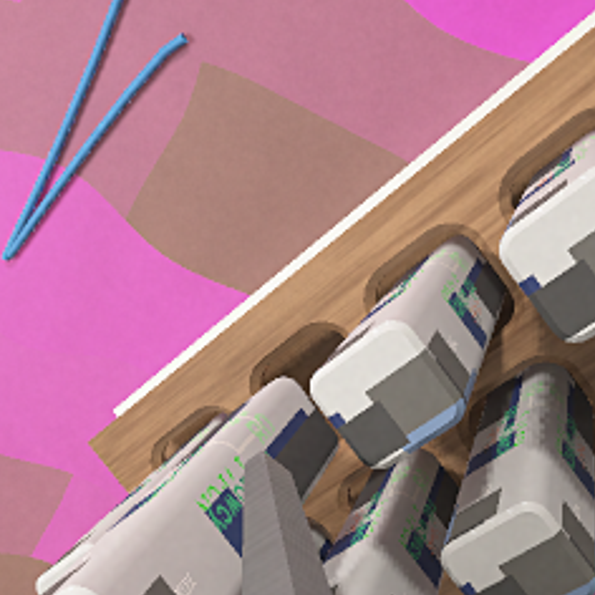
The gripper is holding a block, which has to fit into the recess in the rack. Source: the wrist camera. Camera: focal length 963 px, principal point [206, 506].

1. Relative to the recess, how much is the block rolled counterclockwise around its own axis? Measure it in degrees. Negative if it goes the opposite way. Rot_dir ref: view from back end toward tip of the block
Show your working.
Across its tip, its midline runs from [256, 400] to [307, 465]
Matched to the recess, that would run from [256, 400] to [307, 465]
So it's rolled about 0°
Answer: 0
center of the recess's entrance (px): [319, 394]
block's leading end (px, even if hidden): [282, 433]
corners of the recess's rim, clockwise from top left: [247, 381], [327, 319], [394, 406], [310, 463]
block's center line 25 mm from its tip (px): [237, 486]
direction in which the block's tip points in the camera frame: [0.34, -0.39, 0.86]
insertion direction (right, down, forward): [0.34, -0.39, 0.86]
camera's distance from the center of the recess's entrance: 19.7 cm
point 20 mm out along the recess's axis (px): [293, 425]
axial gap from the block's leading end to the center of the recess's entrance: 30.8 mm
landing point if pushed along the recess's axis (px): [323, 384]
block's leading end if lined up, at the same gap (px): [277, 444]
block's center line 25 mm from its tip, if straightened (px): [237, 486]
